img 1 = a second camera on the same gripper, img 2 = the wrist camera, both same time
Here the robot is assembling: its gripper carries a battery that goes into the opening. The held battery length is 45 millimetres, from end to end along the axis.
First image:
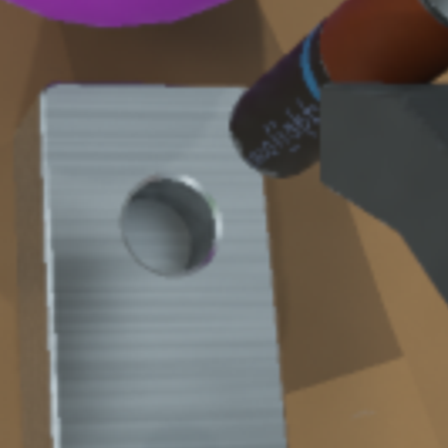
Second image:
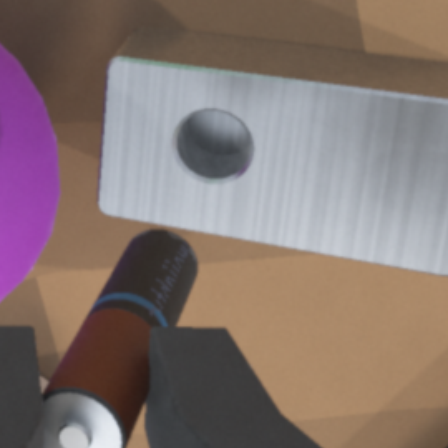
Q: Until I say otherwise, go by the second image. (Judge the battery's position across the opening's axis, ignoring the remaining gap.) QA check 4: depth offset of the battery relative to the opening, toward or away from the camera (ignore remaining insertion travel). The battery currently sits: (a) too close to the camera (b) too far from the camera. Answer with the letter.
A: b
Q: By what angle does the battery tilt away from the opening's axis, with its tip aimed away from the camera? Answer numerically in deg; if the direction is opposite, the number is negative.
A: 1
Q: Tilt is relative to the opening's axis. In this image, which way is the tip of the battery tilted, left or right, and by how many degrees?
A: Right, 2 degrees
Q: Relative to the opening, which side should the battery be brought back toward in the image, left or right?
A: Right
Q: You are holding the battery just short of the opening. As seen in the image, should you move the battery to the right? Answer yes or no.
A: Yes
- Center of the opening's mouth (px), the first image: (171, 224)
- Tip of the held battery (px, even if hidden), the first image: (274, 131)
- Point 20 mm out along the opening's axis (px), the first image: (215, 191)
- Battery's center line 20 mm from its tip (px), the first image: (350, 70)
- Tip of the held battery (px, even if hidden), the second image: (161, 262)
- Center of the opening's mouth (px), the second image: (212, 146)
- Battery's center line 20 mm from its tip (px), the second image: (128, 328)
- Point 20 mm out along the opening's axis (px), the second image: (194, 190)
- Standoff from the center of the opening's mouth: 44 mm
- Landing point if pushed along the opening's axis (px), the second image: (206, 150)
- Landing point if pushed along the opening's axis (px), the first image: (164, 218)
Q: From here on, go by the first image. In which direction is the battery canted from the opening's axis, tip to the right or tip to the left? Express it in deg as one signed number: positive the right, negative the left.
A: -1
